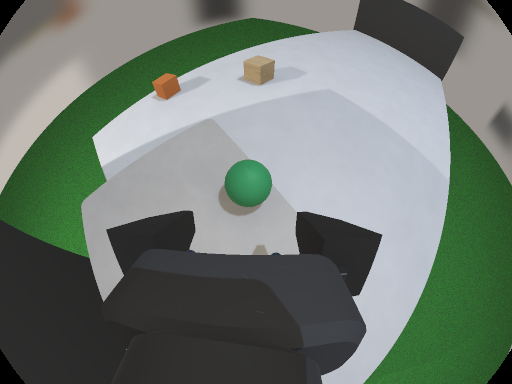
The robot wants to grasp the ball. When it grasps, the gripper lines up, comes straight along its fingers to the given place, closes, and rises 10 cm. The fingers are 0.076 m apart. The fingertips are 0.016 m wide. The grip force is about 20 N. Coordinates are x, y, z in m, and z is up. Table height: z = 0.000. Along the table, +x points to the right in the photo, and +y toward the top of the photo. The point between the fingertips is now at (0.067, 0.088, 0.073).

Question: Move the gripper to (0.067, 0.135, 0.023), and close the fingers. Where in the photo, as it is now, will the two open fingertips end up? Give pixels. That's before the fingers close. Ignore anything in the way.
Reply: (213, 195) and (283, 195)

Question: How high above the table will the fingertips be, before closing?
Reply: 0.023 m

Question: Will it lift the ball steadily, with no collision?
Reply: Yes
